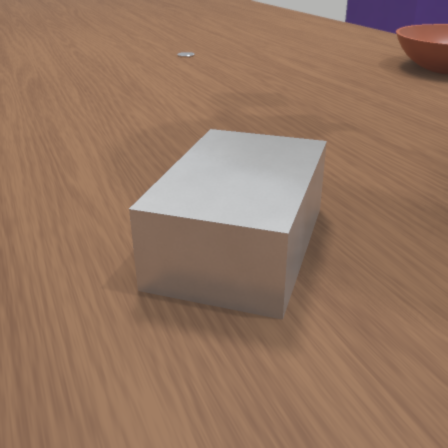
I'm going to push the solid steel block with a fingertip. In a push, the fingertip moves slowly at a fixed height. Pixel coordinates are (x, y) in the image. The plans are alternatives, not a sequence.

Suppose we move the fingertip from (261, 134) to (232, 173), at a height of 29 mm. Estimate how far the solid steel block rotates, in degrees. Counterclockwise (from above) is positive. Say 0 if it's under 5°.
16

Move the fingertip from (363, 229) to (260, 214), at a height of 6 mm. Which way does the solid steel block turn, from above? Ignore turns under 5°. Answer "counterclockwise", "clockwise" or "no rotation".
counterclockwise

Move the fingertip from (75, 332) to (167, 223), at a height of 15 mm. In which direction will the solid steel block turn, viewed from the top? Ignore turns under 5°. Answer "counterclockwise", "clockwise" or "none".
clockwise

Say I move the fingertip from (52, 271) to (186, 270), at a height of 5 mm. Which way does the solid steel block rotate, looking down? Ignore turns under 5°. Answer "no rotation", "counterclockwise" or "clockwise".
counterclockwise

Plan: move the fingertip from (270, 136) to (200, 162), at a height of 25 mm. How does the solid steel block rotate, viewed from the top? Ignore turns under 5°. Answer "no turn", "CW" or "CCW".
CCW
